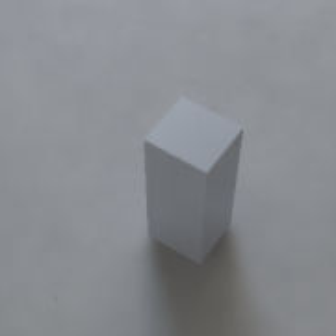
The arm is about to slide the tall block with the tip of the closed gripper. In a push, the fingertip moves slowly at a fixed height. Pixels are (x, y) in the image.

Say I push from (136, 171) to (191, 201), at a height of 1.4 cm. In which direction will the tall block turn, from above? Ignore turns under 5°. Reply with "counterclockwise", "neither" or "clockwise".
clockwise
